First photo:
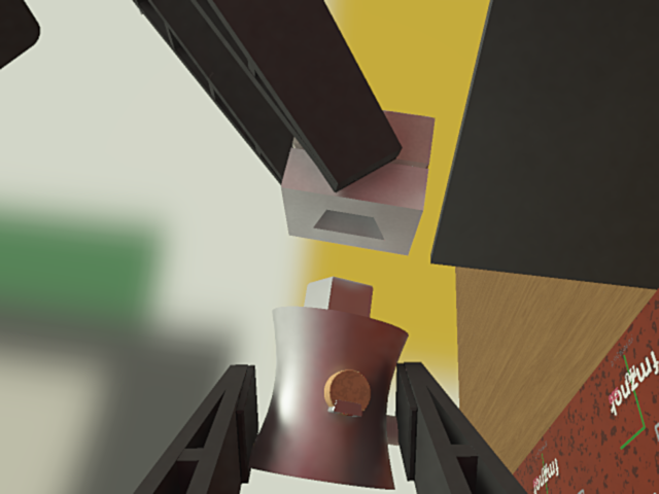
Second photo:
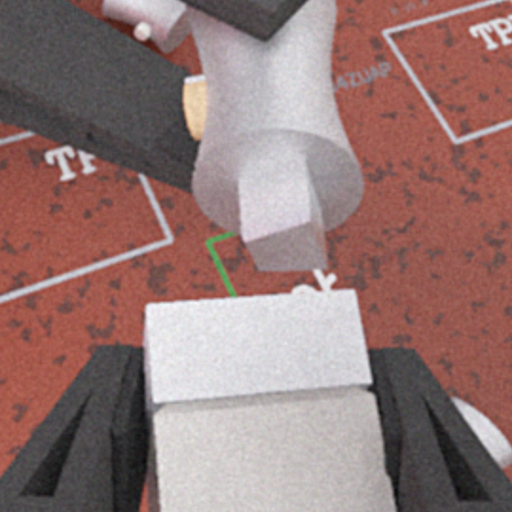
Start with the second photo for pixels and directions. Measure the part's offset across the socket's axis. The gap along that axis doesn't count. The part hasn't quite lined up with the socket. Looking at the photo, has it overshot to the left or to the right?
It has overshot to the right.
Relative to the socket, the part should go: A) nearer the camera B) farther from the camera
A
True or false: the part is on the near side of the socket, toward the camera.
False
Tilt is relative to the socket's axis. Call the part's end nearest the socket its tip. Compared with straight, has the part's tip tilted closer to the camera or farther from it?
Closer to the camera.
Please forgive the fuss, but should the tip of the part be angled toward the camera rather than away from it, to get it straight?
No
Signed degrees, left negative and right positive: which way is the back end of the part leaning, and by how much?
+3°
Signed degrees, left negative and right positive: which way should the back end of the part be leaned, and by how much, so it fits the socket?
-3°
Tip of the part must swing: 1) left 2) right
2
